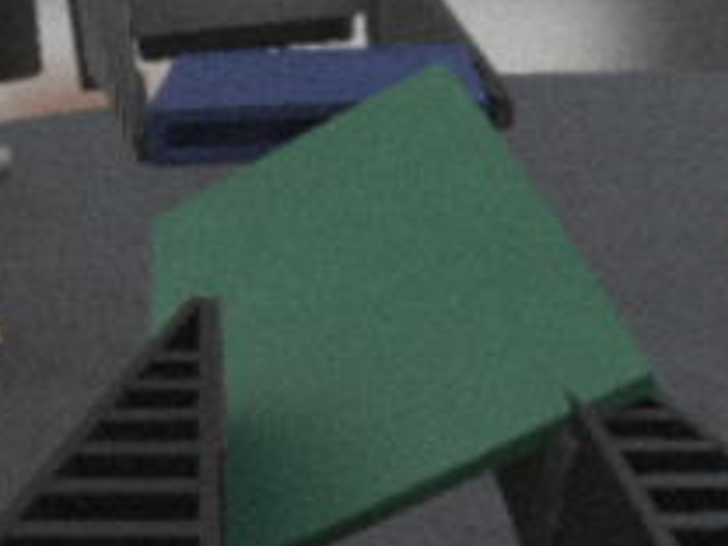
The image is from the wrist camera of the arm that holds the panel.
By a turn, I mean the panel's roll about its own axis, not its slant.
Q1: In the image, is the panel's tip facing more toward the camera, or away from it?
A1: Away
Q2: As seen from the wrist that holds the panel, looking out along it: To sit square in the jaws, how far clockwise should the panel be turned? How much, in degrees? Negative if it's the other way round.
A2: 31.7
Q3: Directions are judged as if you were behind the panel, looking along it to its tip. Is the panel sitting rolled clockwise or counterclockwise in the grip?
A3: Counterclockwise
